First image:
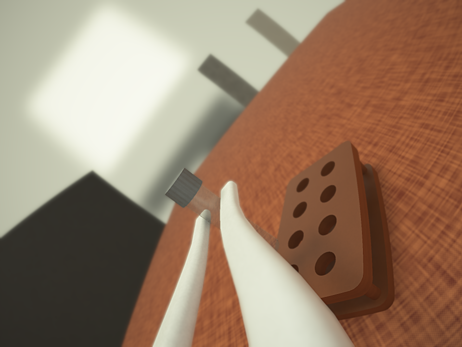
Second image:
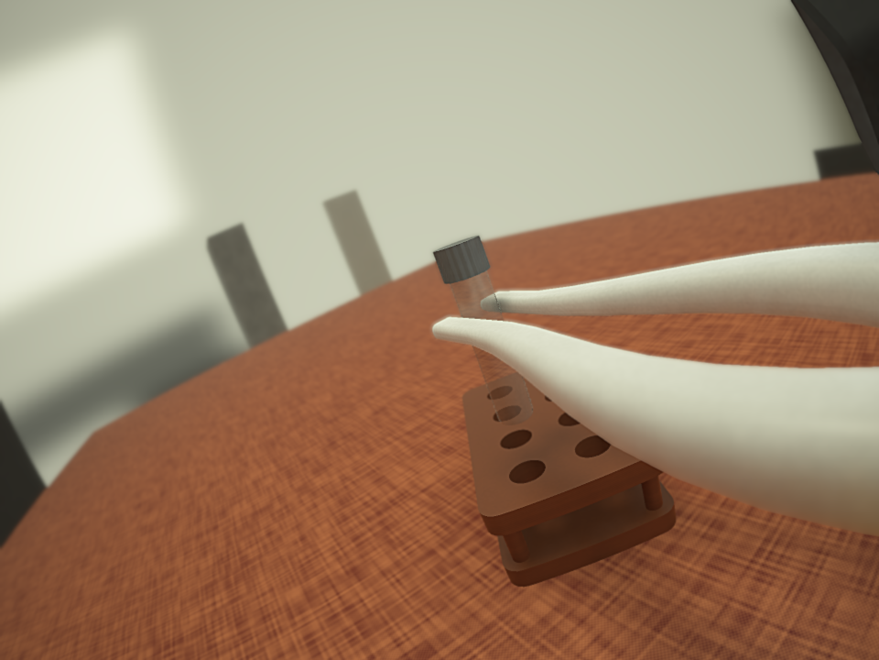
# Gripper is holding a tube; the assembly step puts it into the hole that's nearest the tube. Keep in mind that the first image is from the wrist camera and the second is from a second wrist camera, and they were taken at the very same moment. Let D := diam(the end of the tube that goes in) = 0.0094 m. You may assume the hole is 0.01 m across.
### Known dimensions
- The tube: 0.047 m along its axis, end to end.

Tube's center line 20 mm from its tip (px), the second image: (492, 346)
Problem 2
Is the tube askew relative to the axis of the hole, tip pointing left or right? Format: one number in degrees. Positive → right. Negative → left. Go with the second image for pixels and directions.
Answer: -1
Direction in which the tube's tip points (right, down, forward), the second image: [0.35, 0.91, 0.23]
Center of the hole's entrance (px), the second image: (527, 471)
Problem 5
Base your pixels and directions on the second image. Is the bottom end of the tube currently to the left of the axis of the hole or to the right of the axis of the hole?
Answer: Right
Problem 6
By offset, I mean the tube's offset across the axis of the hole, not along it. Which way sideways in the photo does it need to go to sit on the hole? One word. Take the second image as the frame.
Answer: left
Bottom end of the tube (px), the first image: (271, 249)
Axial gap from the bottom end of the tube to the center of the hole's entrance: 14.2 mm
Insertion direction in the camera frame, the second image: [0.36, 0.90, 0.23]
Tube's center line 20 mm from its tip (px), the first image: (233, 223)
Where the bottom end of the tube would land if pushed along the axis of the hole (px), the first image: (295, 264)
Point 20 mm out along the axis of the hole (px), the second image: (503, 407)
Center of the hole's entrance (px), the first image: (289, 274)
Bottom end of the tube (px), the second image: (516, 416)
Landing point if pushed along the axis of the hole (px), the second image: (532, 460)
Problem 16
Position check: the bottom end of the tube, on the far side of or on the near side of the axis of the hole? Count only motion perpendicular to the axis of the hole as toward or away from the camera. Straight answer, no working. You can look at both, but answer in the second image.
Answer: Far side
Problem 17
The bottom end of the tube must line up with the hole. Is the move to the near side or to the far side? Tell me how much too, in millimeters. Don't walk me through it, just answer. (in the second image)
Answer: 4.4 mm to the near side
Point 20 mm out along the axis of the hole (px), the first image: (254, 253)
